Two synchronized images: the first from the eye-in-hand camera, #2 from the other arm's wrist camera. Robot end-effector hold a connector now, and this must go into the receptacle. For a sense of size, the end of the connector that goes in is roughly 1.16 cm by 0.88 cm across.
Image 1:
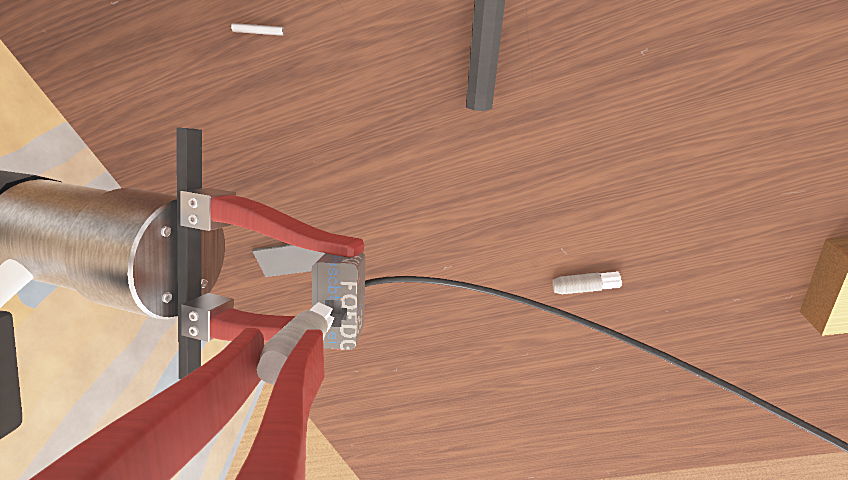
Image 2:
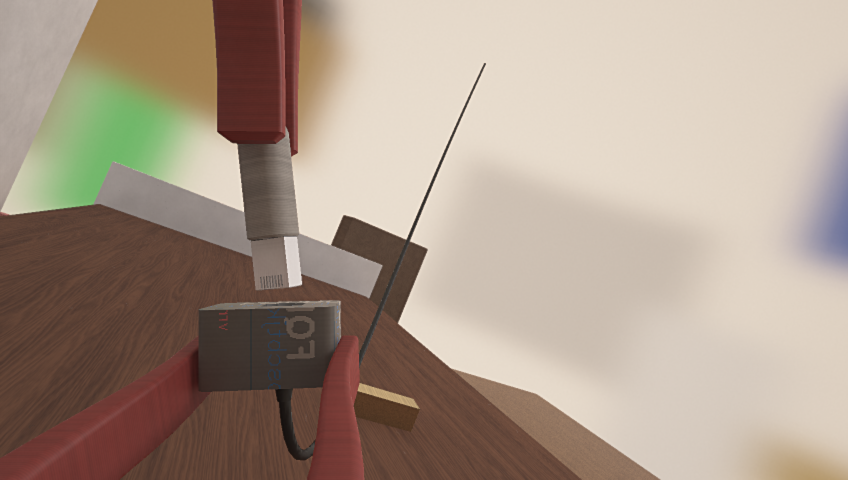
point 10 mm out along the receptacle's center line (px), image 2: [283, 272]
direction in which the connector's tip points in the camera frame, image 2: [0.11, 0.99, -0.02]
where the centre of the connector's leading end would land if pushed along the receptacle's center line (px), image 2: [279, 306]
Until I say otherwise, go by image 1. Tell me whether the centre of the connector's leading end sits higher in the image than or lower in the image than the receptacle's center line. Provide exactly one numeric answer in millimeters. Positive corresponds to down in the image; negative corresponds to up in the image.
0
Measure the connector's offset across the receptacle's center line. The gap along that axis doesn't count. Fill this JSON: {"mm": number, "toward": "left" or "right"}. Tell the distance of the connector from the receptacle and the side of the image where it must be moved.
{"mm": 4, "toward": "right"}
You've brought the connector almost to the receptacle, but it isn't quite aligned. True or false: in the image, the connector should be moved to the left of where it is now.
False
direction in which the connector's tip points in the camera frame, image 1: [0.03, -0.11, 0.99]
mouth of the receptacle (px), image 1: [333, 313]
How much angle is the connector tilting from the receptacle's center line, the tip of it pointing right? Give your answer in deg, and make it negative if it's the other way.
0
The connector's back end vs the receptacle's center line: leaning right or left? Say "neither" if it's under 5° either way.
neither
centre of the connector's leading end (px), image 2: [279, 287]
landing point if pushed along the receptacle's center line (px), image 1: [323, 312]
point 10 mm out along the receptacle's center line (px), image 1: [327, 322]
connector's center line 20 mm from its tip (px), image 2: [272, 221]
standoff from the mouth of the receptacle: 5 mm
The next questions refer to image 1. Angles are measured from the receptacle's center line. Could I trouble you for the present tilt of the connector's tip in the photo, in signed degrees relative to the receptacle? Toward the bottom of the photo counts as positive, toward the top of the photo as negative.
+6°
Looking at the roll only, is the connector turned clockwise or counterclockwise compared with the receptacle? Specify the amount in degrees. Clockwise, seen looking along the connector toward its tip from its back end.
21° clockwise
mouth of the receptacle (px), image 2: [283, 304]
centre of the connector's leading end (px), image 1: [320, 317]
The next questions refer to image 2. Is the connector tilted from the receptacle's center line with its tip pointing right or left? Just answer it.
right
